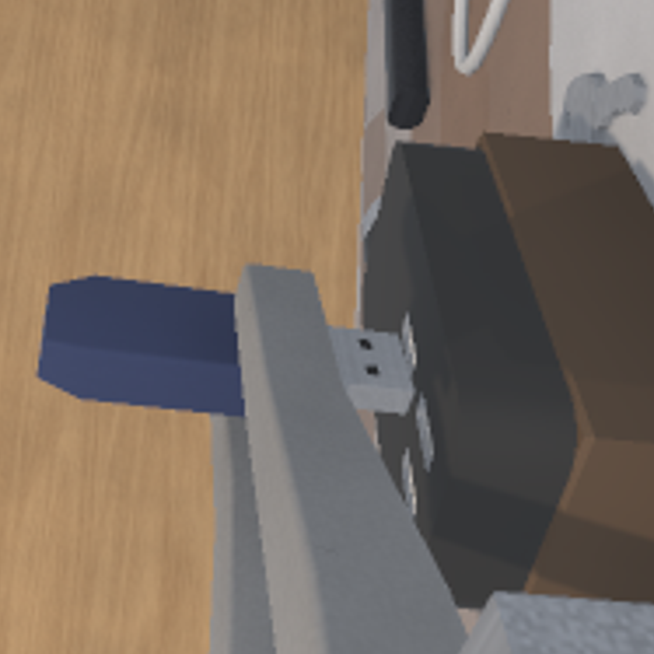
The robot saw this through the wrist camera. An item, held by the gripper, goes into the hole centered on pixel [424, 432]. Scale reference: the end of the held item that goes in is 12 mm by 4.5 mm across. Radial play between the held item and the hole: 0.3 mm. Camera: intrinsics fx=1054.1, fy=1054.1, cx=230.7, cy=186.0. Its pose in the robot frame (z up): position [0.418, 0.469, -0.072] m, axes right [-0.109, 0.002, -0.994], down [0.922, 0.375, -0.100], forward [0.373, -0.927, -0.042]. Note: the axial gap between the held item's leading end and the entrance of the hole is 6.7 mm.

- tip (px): [402, 373]
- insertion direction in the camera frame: [0.99, 0.10, 0.04]
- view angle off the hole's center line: 76.2°
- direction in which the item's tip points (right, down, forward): [0.97, 0.14, 0.17]
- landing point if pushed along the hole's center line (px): [448, 377]
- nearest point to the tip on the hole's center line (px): [381, 428]
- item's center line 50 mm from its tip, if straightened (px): [51, 340]
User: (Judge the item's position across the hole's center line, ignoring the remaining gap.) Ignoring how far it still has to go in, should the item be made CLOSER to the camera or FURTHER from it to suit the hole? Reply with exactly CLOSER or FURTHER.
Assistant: FURTHER
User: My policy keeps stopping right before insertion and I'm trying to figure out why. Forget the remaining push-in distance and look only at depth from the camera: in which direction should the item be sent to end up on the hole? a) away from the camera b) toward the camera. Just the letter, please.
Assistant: a
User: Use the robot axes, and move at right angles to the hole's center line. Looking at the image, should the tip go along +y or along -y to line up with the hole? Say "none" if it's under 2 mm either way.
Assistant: -y
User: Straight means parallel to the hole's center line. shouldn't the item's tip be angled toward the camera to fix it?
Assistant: yes
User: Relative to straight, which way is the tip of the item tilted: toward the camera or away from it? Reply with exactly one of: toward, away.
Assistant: away
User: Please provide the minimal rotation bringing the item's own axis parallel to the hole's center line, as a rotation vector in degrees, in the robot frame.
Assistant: [6, 5, 0]
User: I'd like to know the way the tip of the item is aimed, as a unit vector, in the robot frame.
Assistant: [0.09, -0.10, -0.99]
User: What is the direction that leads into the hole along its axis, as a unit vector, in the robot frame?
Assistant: [0.00, 0.00, -1.00]
